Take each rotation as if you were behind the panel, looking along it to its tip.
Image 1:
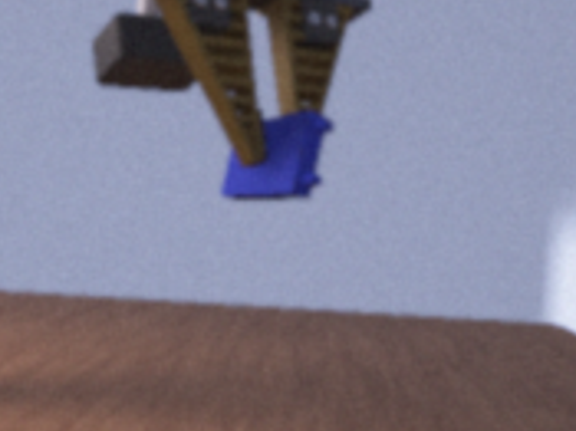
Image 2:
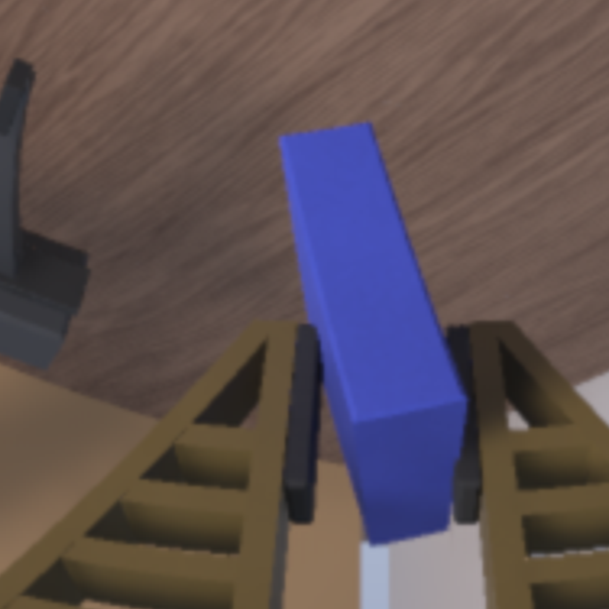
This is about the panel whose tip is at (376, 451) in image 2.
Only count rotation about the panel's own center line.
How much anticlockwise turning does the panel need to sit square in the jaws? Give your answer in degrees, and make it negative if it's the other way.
-14
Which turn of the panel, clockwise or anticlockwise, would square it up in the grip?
Clockwise
